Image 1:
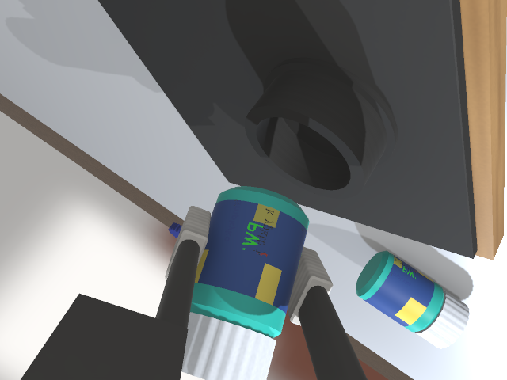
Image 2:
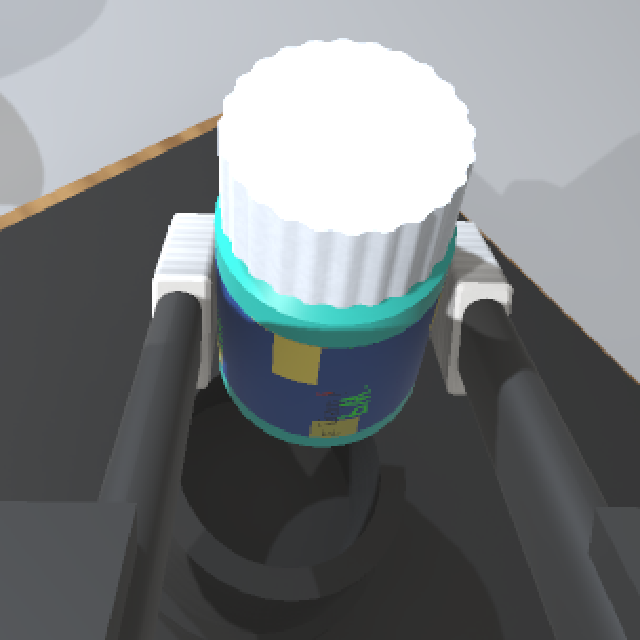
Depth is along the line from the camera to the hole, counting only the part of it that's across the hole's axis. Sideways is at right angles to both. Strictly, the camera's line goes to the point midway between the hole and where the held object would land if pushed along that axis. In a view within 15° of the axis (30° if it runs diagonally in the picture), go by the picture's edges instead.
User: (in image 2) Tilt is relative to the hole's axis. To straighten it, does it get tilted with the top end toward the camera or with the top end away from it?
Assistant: Top away

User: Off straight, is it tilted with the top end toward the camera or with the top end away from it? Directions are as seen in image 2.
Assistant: Top toward

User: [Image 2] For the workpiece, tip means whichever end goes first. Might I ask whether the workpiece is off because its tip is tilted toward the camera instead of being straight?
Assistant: No

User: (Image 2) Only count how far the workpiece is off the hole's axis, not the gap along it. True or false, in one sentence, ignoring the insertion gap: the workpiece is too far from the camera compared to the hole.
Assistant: True, it is too far from the camera.

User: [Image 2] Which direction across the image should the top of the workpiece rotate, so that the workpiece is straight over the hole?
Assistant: Right

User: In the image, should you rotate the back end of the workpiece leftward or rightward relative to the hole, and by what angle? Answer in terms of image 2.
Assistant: Rightward, 12°

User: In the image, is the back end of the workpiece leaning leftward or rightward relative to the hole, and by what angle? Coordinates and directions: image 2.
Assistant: Leftward, 12°
